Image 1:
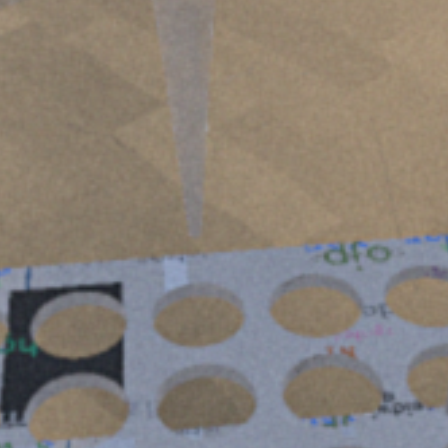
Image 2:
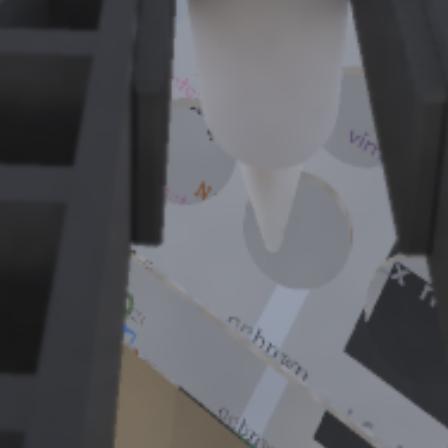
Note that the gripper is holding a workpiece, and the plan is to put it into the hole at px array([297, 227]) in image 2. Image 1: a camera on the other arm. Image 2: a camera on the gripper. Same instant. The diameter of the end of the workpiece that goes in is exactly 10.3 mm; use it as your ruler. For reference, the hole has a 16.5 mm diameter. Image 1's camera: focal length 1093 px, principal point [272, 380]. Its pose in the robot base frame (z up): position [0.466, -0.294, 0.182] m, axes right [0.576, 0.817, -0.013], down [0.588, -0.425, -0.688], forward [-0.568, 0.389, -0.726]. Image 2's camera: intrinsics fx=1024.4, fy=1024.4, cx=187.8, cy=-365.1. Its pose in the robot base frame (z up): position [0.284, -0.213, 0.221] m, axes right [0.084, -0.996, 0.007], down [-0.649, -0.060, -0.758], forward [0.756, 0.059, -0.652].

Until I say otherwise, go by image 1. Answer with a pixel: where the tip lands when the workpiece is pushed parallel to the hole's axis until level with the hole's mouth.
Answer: [199, 284]
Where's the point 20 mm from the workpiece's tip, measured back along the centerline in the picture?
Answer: [190, 129]
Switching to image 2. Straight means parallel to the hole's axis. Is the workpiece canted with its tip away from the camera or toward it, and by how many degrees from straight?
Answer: Tip away from the camera, 4°
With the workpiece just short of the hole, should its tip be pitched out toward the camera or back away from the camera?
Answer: Out toward the camera
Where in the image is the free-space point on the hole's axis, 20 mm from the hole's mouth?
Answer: [308, 172]
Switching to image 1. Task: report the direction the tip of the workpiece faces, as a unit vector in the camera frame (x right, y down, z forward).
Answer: [-0.01, 0.75, 0.66]
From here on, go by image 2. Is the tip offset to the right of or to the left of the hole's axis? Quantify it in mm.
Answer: 3.1 mm left
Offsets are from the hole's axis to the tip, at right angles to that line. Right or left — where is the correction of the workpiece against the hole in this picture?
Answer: Right
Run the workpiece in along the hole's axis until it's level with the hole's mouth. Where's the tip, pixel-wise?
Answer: [267, 273]
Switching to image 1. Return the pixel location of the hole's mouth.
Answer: [198, 314]
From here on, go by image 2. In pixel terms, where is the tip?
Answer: [272, 244]
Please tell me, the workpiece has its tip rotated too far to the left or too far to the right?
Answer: Too far to the right.
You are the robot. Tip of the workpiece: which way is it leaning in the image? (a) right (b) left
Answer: a
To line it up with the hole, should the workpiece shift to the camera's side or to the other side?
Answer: the other side
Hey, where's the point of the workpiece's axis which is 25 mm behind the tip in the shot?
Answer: [271, 180]
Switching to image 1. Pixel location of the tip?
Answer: [195, 234]
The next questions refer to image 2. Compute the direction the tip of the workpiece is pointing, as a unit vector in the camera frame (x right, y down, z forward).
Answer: [0.06, 0.72, 0.69]
